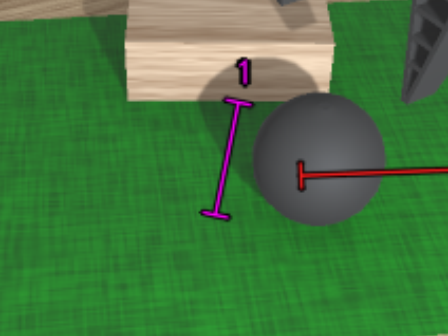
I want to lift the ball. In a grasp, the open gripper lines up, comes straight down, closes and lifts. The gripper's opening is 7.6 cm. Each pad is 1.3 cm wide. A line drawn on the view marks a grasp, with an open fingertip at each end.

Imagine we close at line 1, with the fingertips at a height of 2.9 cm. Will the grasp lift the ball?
No
